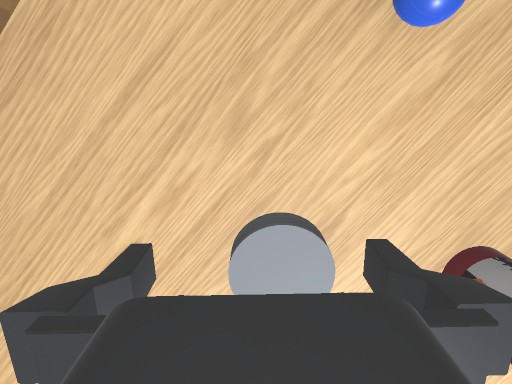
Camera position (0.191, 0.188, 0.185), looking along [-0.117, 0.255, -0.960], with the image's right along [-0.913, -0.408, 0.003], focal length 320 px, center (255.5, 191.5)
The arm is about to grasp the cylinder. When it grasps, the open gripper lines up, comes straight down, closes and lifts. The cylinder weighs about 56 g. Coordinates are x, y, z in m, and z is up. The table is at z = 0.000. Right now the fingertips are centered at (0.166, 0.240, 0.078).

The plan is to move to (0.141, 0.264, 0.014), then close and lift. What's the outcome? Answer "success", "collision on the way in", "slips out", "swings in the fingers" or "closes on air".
success
